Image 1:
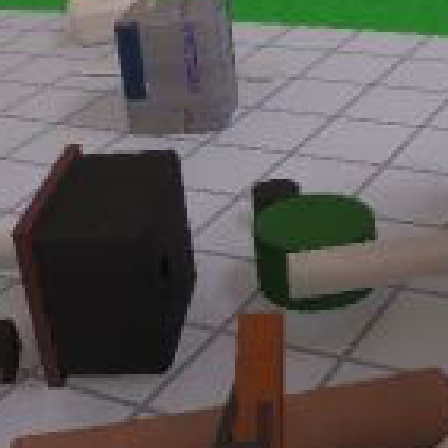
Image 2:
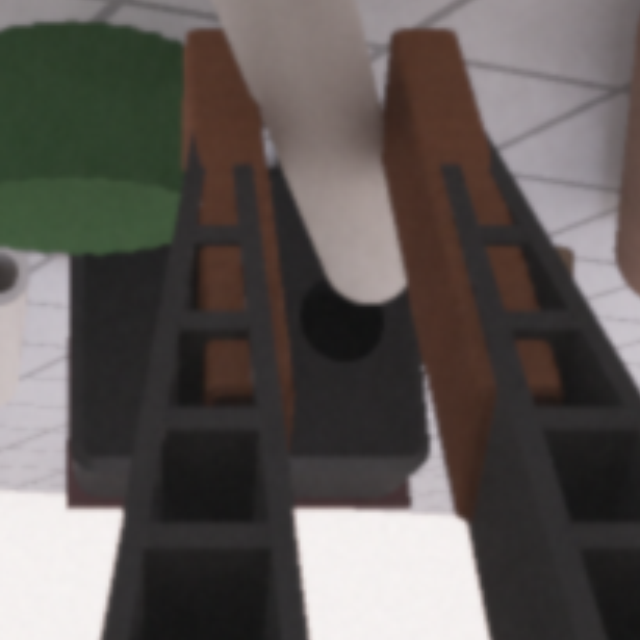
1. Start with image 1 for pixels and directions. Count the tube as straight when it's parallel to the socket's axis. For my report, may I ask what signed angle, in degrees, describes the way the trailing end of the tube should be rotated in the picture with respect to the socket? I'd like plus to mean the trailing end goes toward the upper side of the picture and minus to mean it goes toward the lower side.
-6°
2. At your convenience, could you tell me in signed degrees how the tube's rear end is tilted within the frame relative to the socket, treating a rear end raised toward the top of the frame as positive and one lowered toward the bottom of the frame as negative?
+6°
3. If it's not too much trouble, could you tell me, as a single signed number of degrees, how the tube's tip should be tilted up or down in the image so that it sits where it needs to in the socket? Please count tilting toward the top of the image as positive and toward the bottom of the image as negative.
+6°
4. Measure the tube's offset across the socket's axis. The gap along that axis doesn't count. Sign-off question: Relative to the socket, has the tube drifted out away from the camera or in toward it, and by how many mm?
Out away from the camera, 0.9 mm
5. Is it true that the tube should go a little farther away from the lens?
No
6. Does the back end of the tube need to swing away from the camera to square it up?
No
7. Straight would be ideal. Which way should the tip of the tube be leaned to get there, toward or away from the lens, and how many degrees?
Away from the lens, 11°
